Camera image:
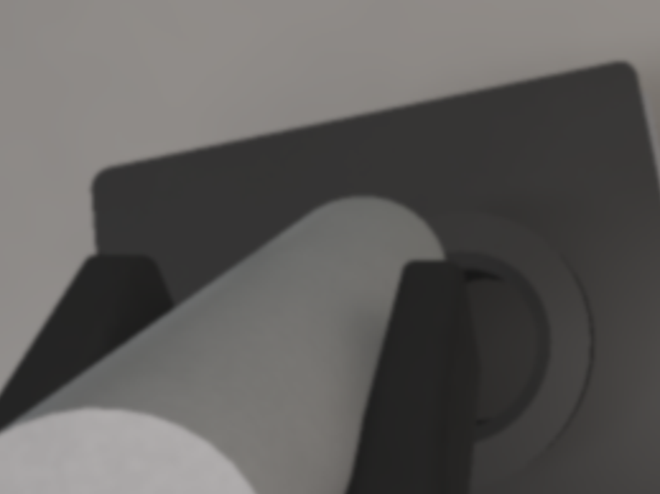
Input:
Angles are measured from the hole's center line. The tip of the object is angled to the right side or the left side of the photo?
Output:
It is angled to the left side.

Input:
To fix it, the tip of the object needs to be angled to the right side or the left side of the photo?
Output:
It needs to be angled to the right side.

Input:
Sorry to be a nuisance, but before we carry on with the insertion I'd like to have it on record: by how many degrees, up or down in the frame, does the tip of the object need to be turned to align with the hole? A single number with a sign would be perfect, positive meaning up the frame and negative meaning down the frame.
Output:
-16°

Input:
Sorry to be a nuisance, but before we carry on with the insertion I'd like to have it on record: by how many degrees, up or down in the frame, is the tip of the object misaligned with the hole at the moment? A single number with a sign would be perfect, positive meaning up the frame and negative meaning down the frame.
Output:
+16°

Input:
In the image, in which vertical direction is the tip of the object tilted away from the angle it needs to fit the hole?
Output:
Up

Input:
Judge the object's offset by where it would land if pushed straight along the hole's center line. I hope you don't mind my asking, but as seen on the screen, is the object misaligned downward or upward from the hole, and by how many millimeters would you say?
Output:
Upward, 7 mm

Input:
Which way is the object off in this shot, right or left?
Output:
It's off to the left.

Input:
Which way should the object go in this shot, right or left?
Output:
It should go right.
